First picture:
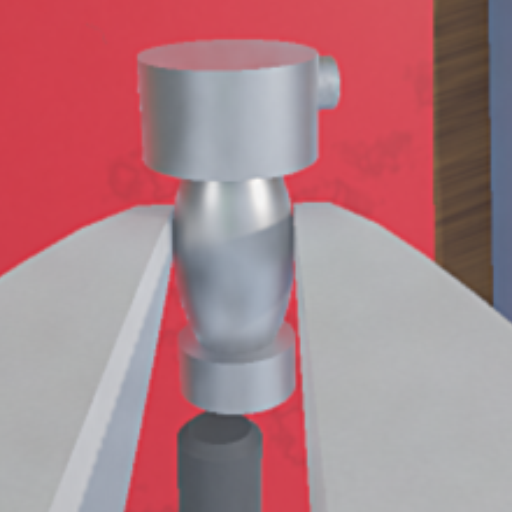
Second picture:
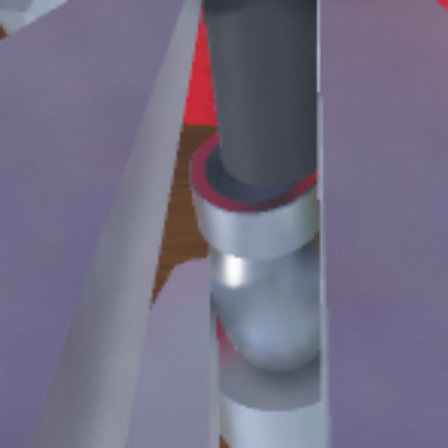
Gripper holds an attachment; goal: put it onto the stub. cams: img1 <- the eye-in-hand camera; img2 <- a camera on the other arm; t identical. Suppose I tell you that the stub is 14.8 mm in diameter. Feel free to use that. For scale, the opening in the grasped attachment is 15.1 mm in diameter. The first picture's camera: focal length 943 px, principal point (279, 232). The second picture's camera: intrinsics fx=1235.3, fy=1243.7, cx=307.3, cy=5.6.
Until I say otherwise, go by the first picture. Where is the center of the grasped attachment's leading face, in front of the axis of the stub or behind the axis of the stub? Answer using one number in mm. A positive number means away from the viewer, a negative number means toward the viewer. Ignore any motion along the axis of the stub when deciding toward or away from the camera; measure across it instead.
5.0
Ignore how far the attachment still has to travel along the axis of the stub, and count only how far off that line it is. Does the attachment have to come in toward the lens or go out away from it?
in
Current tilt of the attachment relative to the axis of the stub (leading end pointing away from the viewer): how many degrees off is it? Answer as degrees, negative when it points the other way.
-1
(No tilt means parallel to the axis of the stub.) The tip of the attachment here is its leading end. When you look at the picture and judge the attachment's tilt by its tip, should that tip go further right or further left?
The tip should go further left.
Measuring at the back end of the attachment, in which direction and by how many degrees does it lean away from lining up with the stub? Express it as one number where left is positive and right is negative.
+2°
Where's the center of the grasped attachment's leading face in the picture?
(238, 385)
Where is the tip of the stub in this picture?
(219, 426)
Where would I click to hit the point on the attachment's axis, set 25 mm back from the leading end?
(233, 251)
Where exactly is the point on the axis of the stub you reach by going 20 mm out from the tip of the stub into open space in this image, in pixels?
(219, 321)
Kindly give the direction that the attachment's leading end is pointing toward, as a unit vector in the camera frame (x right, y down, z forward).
[0.01, 0.94, 0.35]
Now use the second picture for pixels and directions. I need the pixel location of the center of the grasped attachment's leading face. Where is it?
(255, 164)
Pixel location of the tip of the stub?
(274, 160)
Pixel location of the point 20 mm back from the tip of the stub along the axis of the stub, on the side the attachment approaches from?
(283, 258)
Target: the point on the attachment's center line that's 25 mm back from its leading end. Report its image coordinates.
(272, 276)
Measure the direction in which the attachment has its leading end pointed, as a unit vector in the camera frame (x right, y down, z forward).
[-0.08, -0.79, -0.61]
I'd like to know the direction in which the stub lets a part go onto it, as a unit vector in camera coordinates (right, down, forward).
[-0.05, -0.81, -0.59]
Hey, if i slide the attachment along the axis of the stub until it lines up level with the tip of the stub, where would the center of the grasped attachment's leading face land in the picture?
(252, 138)
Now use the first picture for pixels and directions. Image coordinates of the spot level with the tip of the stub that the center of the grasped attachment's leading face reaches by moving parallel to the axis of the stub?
(237, 410)
